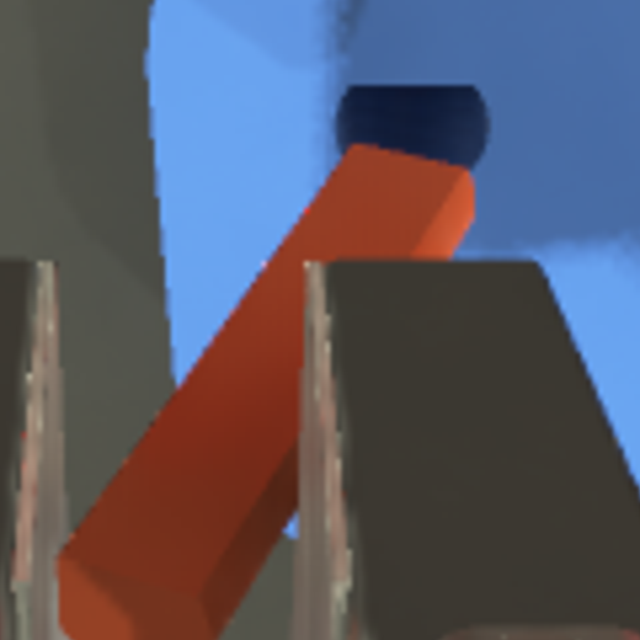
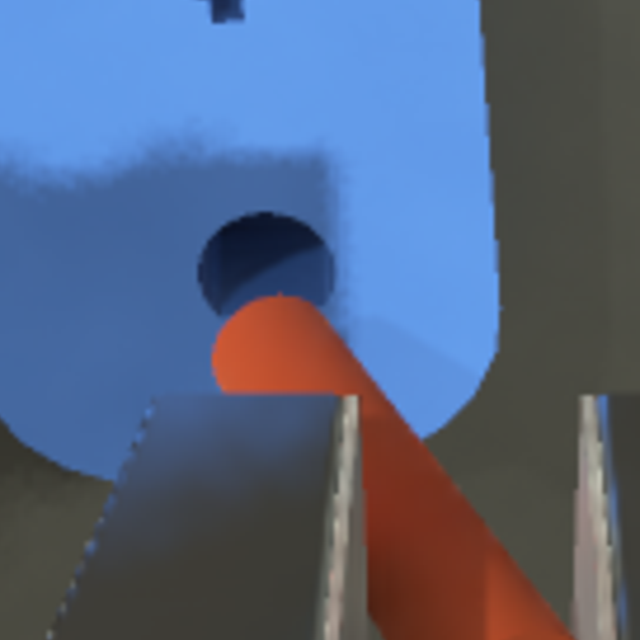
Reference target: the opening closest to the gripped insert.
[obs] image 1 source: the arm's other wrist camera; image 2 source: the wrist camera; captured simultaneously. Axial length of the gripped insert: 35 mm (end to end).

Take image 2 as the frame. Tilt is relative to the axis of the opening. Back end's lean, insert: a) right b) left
a
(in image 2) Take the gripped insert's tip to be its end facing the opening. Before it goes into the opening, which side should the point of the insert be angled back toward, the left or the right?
It should be angled back toward the right.
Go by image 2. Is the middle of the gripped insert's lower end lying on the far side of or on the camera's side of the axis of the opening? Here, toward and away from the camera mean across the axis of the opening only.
far side
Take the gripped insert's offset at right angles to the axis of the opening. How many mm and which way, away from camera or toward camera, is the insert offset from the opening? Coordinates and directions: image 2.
0.9 mm away from the camera.
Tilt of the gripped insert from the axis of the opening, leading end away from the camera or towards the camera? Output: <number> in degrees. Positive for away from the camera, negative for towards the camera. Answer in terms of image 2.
2
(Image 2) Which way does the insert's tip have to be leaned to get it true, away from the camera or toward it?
Toward
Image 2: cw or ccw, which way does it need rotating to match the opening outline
ccw
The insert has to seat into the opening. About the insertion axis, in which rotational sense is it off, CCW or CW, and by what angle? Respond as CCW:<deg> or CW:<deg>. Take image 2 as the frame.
CW:4
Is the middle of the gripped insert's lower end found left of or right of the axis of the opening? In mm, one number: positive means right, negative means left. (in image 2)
0.3
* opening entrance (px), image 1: [411, 128]
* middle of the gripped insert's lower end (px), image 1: [407, 190]
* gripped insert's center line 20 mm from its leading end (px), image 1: [262, 409]
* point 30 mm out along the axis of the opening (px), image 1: [404, 470]
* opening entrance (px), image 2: [267, 274]
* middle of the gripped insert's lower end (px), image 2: [272, 352]
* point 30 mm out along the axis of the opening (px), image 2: [272, 565]
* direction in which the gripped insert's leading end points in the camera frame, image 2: [-0.40, -0.55, 0.73]
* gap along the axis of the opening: 7.9 mm
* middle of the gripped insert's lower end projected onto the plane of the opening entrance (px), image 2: [271, 287]
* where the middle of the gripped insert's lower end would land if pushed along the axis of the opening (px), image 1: [408, 113]
